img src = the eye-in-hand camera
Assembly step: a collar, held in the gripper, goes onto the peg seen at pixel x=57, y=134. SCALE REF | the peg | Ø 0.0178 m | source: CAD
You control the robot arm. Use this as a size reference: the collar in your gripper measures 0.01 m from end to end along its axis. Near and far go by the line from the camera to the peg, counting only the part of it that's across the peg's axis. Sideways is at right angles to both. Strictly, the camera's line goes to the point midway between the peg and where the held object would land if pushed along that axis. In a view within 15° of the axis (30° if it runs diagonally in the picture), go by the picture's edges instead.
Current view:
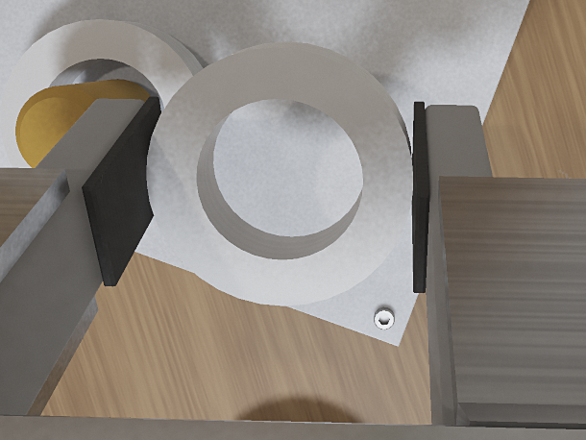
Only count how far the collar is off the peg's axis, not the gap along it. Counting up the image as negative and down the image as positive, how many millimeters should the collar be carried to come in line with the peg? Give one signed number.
-22.2 mm
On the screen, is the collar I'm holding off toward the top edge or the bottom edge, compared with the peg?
bottom
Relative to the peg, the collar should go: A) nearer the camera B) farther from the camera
B
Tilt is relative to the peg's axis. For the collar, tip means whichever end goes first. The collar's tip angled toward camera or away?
toward
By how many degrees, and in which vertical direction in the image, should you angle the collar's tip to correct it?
5° down
